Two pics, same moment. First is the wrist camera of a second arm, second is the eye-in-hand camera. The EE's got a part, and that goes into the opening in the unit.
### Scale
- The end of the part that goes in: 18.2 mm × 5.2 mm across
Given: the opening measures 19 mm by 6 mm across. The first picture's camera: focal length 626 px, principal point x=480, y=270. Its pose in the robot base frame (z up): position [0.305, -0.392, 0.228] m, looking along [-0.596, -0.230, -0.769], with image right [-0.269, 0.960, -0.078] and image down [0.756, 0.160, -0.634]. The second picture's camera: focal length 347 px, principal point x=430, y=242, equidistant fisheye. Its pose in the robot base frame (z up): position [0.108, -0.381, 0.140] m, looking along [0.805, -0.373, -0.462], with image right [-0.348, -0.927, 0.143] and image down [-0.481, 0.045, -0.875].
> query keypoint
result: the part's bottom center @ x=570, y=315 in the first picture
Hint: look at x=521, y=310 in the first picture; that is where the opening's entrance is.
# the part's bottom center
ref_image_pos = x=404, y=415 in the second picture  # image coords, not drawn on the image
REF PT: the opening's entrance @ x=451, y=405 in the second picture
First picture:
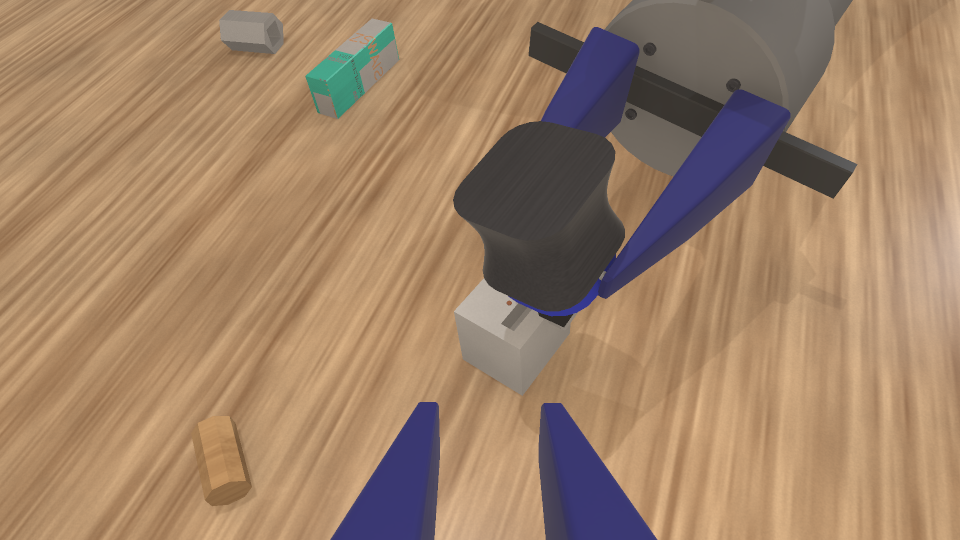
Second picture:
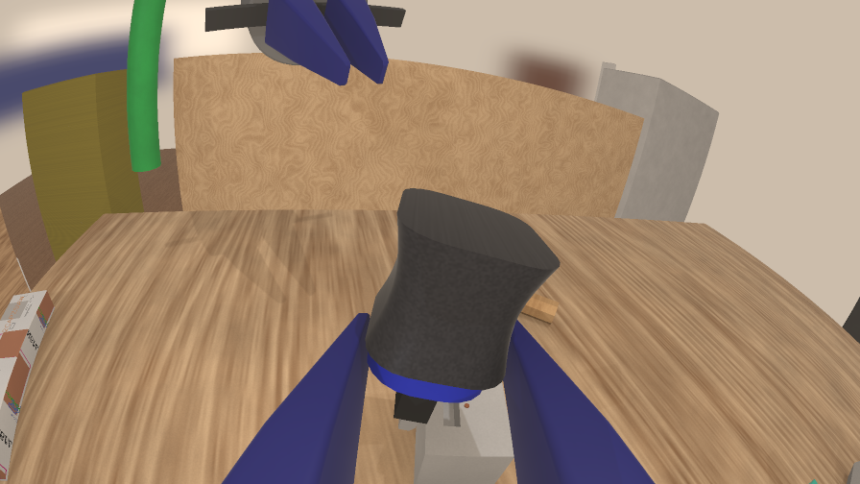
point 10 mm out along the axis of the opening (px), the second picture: x=456, y=388
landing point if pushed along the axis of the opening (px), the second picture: x=404, y=417
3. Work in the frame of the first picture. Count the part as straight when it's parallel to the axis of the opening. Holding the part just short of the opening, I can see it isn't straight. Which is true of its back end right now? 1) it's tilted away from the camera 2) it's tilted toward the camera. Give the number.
2
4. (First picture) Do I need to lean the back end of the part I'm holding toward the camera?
No.
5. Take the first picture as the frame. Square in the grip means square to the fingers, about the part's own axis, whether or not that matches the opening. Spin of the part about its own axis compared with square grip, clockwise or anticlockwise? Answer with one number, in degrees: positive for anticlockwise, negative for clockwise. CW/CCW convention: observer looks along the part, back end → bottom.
1
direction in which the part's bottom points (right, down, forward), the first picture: [0.26, 0.60, 0.75]
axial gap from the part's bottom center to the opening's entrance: 1.1 mm
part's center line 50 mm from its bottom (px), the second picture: x=448, y=297
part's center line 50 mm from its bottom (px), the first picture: x=546, y=226
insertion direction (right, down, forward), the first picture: [0.08, 0.63, 0.77]
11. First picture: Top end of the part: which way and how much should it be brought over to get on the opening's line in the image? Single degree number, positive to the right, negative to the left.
10°
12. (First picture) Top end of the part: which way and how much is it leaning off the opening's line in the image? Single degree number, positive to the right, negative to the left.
-10°
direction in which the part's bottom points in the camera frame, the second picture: [-0.28, 0.90, 0.34]
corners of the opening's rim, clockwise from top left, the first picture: x=529, y=290, x=542, y=296, x=514, y=331, x=500, y=323
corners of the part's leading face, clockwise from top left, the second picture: x=400, y=401, x=410, y=403, x=409, y=430, x=398, y=428
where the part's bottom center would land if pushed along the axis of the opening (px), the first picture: x=570, y=317
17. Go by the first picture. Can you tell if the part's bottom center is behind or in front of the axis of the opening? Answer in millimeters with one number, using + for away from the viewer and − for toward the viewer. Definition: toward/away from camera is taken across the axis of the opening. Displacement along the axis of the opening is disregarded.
-2.9
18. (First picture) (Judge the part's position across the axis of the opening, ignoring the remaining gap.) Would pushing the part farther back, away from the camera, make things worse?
No
